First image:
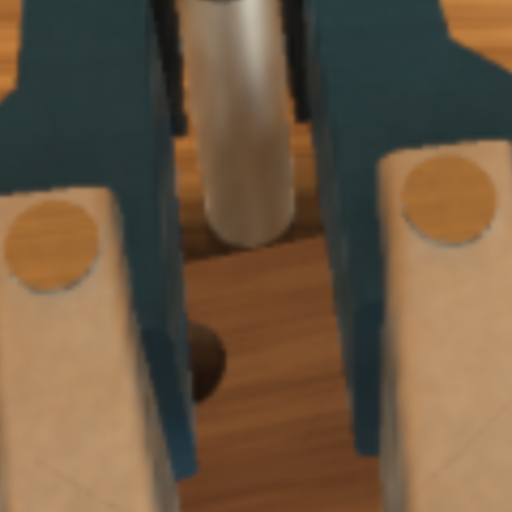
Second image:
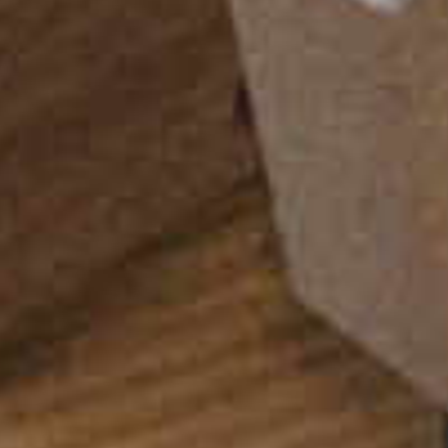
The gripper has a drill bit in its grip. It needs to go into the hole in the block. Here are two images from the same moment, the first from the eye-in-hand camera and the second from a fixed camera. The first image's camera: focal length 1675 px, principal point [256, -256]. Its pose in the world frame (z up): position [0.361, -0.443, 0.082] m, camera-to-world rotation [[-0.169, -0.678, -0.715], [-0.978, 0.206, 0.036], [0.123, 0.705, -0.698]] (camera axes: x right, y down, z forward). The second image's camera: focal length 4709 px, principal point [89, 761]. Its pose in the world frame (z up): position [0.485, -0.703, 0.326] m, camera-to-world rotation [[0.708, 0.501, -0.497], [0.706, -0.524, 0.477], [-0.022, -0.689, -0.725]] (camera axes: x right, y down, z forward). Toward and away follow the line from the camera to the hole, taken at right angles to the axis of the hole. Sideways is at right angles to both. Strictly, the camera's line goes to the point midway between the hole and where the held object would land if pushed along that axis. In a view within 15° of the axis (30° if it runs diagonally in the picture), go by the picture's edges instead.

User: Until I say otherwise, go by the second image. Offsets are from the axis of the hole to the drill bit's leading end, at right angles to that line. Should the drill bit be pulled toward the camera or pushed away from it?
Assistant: pushed

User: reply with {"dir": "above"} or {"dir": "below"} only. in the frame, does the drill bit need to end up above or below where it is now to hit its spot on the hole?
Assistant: {"dir": "above"}

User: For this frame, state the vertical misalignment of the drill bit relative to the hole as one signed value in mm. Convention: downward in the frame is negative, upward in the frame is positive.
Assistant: -12 mm
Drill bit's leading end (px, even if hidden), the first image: [250, 209]
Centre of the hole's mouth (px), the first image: [182, 364]
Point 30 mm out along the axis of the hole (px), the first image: [103, 202]
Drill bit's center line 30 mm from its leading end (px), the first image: [230, 19]
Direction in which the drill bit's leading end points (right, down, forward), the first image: [0.05, 0.67, 0.74]
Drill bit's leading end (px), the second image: [279, 238]
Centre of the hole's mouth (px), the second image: [258, 94]
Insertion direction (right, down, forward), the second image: [-0.71, -0.50, 0.50]
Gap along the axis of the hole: 12 mm
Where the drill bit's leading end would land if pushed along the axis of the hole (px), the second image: [197, 188]
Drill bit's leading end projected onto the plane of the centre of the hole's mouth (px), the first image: [272, 270]

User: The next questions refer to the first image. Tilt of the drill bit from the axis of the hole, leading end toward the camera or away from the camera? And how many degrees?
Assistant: Away, 4°

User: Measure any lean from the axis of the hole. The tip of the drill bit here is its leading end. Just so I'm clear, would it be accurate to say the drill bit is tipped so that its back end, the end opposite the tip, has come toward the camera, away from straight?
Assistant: Yes

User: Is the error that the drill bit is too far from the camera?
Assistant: Yes

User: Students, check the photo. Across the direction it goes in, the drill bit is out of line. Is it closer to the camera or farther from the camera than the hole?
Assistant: Farther
